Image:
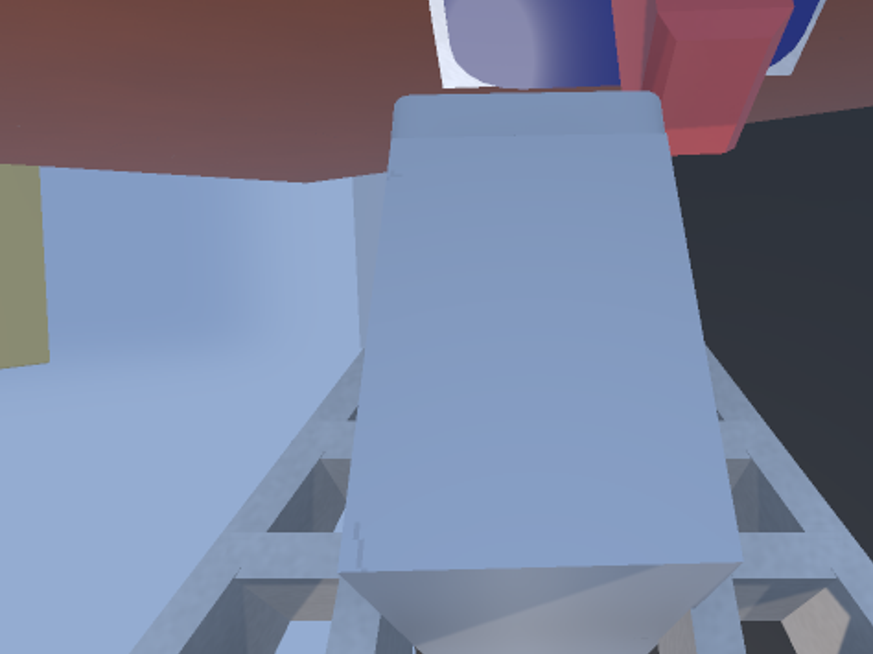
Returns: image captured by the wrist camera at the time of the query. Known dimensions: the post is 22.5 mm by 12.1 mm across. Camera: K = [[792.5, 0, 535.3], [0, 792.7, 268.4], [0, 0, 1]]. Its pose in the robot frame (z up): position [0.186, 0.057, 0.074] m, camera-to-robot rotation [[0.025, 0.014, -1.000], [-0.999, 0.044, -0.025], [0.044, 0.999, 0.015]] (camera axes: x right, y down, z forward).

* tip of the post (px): [703, 103]
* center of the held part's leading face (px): [528, 207]
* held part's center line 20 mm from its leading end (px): [533, 387]
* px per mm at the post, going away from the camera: 5.9
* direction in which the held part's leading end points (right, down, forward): [-0.02, -0.85, 0.53]
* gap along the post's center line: 7.2 mm
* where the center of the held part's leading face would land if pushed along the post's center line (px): [525, 147]
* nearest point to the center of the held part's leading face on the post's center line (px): [713, 165]

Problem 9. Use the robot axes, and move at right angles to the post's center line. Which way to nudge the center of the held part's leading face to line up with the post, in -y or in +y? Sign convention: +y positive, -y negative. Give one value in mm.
-17.8

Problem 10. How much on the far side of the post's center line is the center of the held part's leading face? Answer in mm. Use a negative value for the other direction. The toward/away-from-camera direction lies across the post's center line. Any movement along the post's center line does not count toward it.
+4.0

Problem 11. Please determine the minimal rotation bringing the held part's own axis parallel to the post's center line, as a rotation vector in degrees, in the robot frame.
[1, -8, -1]

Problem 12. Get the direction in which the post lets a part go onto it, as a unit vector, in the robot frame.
[-0.42, 0.00, -0.91]

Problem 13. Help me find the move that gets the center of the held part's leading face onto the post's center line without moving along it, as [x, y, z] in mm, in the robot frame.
[6.1, -17.8, -2.8]

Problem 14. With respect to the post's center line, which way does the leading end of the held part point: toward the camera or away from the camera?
away

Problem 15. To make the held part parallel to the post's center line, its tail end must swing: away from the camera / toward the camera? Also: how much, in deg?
8° away
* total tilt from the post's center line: 8°
